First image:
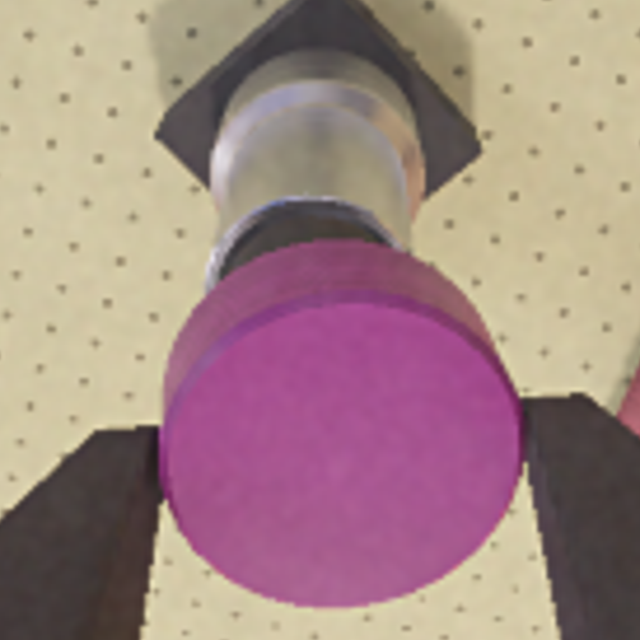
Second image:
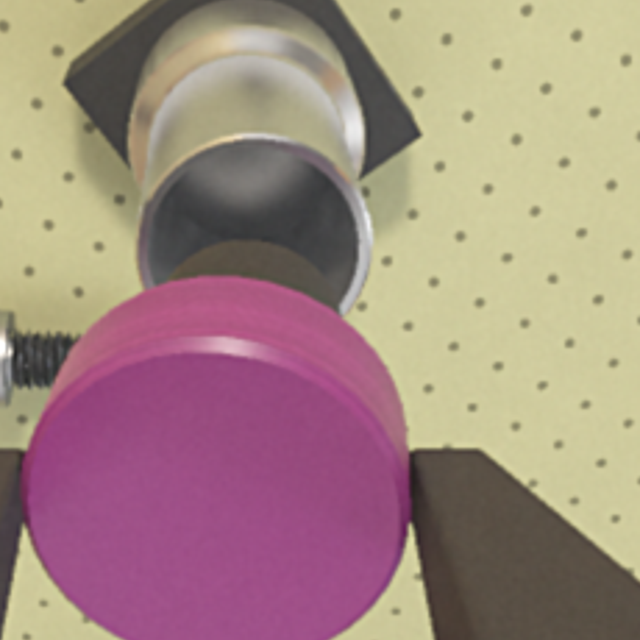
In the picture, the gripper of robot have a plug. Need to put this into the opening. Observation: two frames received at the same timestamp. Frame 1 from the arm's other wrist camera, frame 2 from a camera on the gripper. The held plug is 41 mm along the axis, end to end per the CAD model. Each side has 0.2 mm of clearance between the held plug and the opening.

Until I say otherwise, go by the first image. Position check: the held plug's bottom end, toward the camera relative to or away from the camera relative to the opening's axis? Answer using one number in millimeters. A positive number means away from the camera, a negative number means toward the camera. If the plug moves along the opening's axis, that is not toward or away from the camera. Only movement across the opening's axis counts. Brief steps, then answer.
The first image: tip at [312, 299], opening at [311, 297]
The second image: tip at [248, 328], opening at [253, 252]
Let g be the gap along the axis, d the offset away from the first image's camera, and s the offset to the right in the first image
s ≈ 0.1 mm
In the first image it looks 0.2 mm out along the axis: 0.43 g + 0.9 d = 0.2
In the second image it looks 9.0 mm out along the axis: 0.35 g - 0.91 d - 0.2 s = 9.0
Solving: g = 11.8 mm, d = -5.4 mm
Final answer: -5.4
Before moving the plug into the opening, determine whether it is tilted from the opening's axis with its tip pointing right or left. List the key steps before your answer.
Tip at [312, 299]
30 mm back along its center line: [335, 412]
If it were straight, that would be at [307, 421]
The difference has a component of 27.5 px right
At about 9.47 px/mm, that's 27.5 / 9.47 = 2.9 mm
Its rear end leans asin(2.9 / 30) = 6° that way, so its tip points left
Final answer: Left
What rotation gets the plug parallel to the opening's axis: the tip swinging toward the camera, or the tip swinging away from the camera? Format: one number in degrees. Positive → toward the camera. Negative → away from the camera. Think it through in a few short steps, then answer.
Tip at [312, 299]
30 mm back along its center line: [335, 412]
If it were straight, that would be at [307, 421]
The difference has a component of 9.6 px toward the camera
At about 8.15 px/mm, that's 9.6 / 8.15 = 1.2 mm
Its rear end leans asin(1.2 / 30) = 2° that way, so its tip points away from the camera
Final answer: 2
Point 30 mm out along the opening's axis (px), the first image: [306, 408]
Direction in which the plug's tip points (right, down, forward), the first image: [-0.10, -0.48, 0.87]
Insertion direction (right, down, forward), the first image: [0.00, -0.51, 0.86]
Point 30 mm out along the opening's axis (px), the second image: [260, 353]
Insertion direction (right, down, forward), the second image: [0.00, -0.49, 0.87]
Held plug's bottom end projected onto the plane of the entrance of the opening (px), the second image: [246, 291]
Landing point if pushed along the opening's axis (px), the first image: [314, 262]
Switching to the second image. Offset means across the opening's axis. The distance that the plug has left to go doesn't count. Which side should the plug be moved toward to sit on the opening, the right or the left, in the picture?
right
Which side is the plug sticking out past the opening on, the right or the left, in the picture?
left
